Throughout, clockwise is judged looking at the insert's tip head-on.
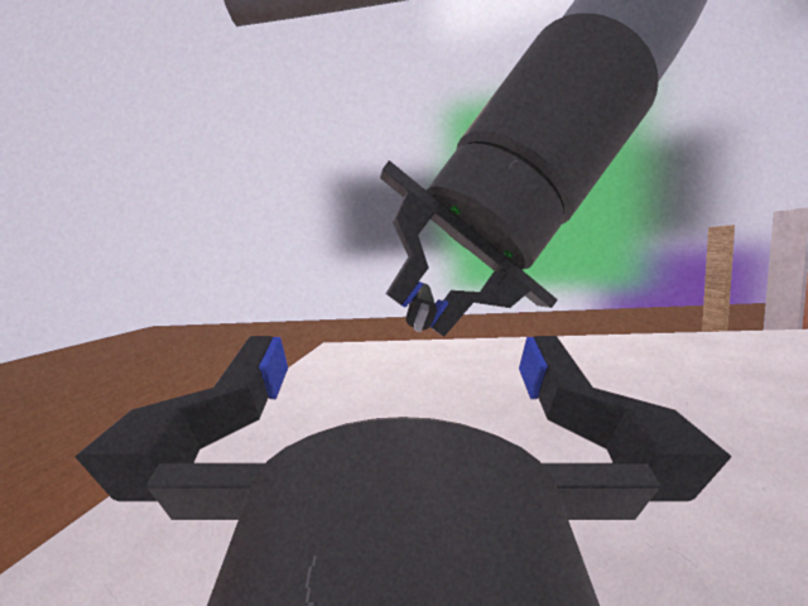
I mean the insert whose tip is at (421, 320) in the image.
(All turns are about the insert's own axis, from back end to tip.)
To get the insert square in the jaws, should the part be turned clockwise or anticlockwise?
Clockwise
